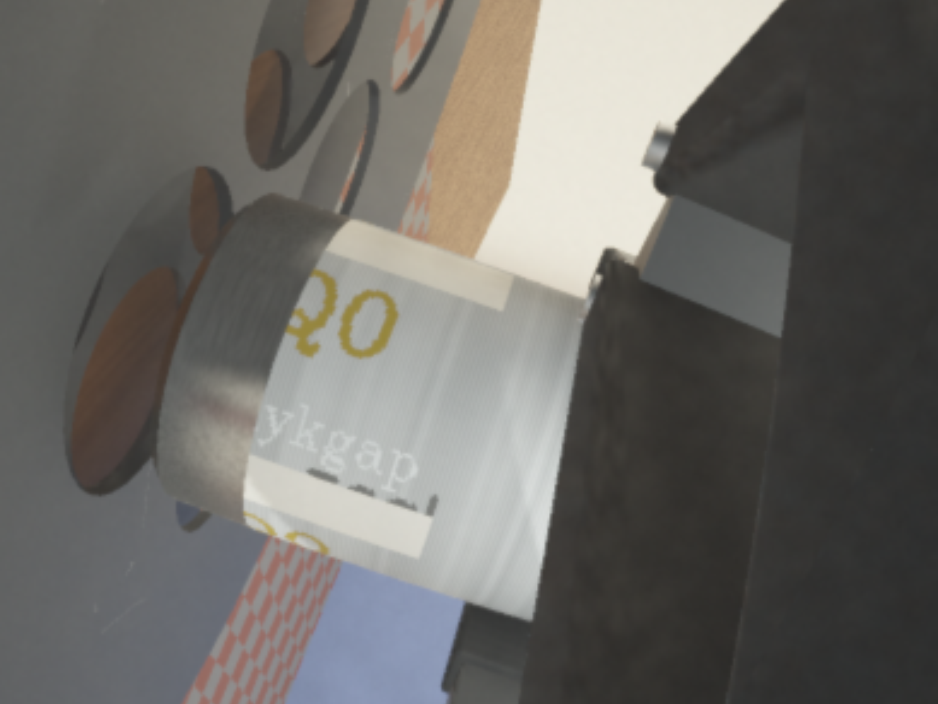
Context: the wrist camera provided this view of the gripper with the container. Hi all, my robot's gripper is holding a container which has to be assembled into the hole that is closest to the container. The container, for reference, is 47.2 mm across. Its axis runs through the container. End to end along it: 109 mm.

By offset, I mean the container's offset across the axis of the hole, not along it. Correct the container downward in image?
Yes
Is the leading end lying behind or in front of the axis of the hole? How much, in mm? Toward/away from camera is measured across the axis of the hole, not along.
6.0 mm behind
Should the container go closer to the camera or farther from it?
Closer
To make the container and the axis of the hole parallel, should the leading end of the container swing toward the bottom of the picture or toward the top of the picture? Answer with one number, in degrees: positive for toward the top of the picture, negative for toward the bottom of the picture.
1
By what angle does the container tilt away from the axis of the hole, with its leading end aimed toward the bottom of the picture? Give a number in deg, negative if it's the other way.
1
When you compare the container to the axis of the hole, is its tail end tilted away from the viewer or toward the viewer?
away
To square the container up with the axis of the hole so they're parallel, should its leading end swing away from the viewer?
yes
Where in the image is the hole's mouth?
[156, 333]
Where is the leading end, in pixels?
[215, 342]
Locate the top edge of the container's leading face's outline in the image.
[266, 207]
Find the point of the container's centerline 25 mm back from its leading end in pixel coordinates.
[371, 397]
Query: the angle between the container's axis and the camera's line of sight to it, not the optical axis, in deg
74
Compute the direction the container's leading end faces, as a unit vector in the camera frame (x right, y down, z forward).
[-0.93, -0.32, -0.15]
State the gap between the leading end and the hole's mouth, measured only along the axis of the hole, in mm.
7.2
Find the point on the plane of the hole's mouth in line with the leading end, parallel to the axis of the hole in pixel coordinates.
[174, 326]
